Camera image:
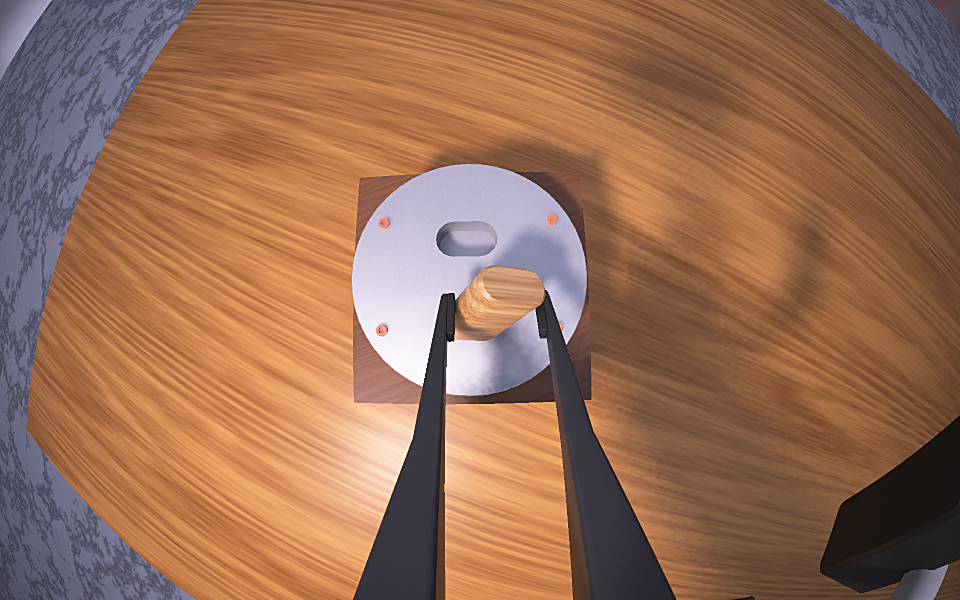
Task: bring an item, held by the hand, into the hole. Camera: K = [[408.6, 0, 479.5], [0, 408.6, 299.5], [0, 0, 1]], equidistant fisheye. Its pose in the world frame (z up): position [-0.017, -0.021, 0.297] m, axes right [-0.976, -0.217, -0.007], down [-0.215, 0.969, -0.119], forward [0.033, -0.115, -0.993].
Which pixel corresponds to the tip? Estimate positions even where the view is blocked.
[469, 324]
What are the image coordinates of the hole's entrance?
[466, 238]
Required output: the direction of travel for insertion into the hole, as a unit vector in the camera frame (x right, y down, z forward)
[0.01, 0.12, 0.99]
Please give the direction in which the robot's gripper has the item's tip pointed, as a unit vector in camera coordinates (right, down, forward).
[-0.40, 0.37, 0.84]
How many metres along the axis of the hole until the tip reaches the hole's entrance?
0.005 m
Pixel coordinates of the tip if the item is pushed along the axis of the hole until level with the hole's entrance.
[469, 325]
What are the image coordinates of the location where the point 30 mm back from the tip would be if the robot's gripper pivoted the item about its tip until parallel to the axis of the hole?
[466, 319]
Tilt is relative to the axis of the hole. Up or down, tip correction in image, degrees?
Up 16°
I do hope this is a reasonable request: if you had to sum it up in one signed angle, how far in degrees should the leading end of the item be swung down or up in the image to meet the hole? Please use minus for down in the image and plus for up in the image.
+16°
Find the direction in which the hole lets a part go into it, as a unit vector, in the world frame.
[0.00, 0.00, -1.00]
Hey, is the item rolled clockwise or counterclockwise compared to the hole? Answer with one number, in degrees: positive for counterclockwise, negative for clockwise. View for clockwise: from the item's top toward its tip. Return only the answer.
1
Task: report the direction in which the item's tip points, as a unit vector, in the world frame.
[0.33, 0.35, -0.87]
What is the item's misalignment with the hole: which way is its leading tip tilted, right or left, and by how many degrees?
Left, 24 degrees
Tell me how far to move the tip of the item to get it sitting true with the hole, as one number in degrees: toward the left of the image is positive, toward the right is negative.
-24°
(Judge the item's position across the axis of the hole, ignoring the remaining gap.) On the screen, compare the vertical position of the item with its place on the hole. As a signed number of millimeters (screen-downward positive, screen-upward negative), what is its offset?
+37 mm
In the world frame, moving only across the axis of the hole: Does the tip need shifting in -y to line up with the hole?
yes
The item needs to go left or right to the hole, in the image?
Left
